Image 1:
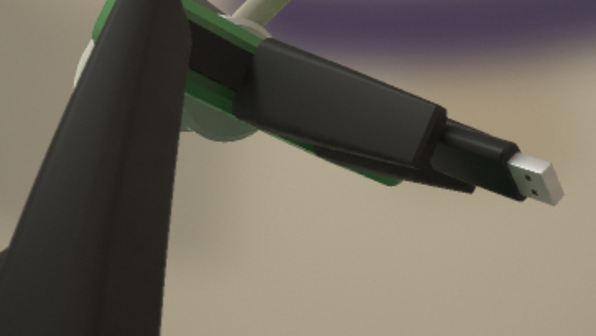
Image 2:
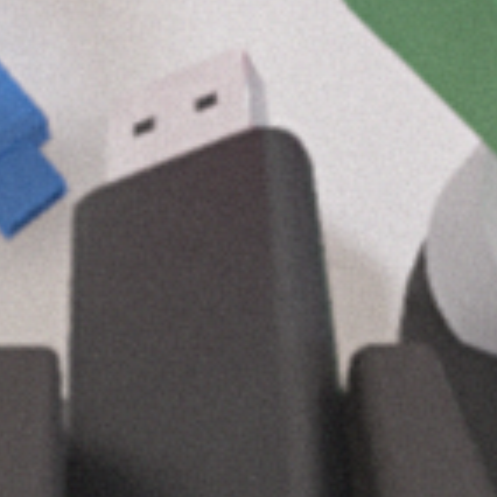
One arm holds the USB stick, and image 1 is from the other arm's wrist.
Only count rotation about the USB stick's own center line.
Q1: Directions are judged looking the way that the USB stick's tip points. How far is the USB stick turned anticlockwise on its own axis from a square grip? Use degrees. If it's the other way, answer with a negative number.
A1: 27.6
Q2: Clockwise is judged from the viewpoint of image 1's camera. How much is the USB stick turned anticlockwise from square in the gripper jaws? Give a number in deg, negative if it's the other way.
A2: -27.6
